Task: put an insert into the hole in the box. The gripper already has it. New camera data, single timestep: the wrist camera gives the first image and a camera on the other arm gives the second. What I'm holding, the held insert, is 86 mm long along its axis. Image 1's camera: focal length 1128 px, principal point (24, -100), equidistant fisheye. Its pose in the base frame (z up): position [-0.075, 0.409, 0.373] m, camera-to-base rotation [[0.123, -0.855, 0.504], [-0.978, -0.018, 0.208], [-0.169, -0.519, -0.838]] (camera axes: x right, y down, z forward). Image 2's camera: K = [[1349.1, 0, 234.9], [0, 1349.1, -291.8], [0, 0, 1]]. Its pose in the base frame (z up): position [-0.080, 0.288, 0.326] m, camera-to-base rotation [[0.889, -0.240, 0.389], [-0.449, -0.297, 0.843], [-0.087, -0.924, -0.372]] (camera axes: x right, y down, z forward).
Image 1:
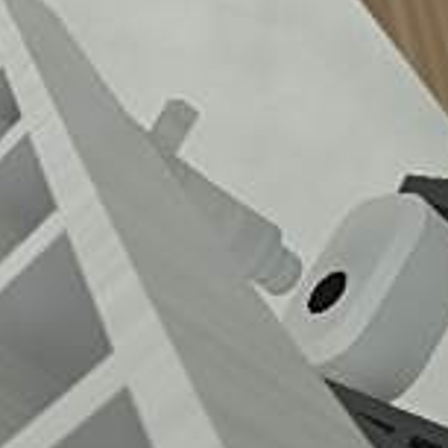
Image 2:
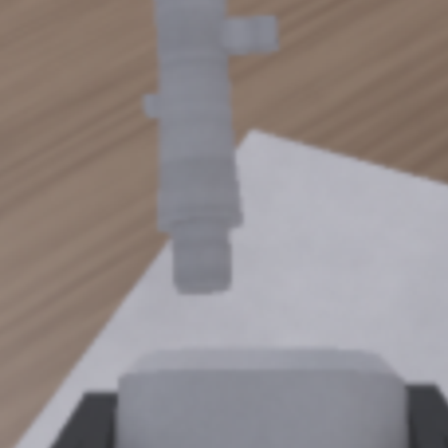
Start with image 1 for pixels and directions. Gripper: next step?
Tilt the insert's rear end 3 degrees toward the top of the picture and 5 degrees further from the camera, pivoting on its tip. Shift the insert 2.2 mm toward the top of the picture and 0.7 mm further from the camera. Then slide it straight in.
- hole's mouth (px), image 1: (327, 292)
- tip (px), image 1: (287, 278)
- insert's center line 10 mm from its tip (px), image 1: (242, 244)
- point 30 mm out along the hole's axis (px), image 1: (191, 177)
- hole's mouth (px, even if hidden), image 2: (221, 360)
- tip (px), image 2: (203, 291)
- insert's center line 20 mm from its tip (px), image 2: (195, 118)
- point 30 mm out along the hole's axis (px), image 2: (225, 99)
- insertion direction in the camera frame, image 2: [-0.01, 0.83, -0.56]
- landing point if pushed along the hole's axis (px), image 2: (201, 360)
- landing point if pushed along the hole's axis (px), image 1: (319, 304)
